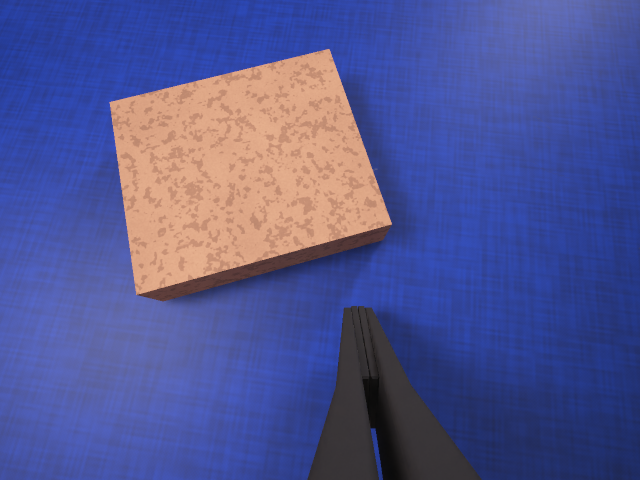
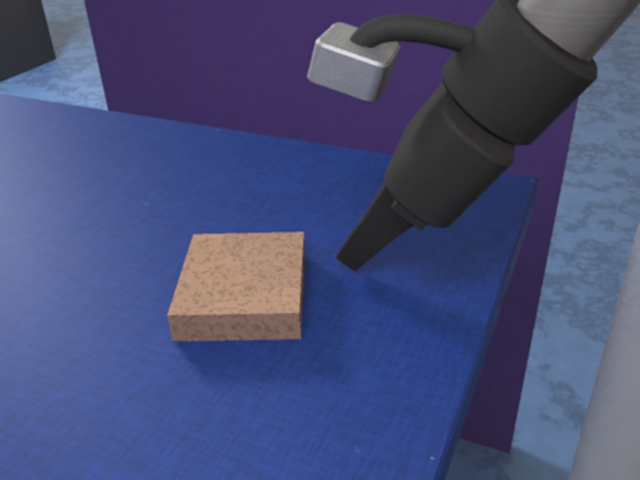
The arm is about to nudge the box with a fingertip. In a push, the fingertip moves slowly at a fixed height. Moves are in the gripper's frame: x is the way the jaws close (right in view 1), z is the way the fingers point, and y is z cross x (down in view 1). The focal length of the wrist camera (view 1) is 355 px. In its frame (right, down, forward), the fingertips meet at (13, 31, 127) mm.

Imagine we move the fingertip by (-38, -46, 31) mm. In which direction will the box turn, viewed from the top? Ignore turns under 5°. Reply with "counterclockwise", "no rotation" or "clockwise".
no rotation

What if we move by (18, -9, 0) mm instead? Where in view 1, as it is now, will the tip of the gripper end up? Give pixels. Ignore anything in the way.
(409, 305)
